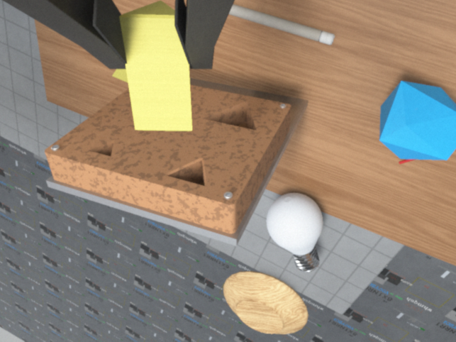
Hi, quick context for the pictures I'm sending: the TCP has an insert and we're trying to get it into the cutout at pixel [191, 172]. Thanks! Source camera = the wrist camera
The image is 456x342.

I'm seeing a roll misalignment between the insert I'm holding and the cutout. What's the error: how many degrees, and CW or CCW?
22.1° CCW
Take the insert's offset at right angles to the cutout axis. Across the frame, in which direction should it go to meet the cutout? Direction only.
right
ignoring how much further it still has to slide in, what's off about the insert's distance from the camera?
it's too close
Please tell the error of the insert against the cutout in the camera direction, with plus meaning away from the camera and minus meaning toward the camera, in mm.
-42.3 mm
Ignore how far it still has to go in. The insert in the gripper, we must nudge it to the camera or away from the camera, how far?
Away from the camera, 42.3 mm.
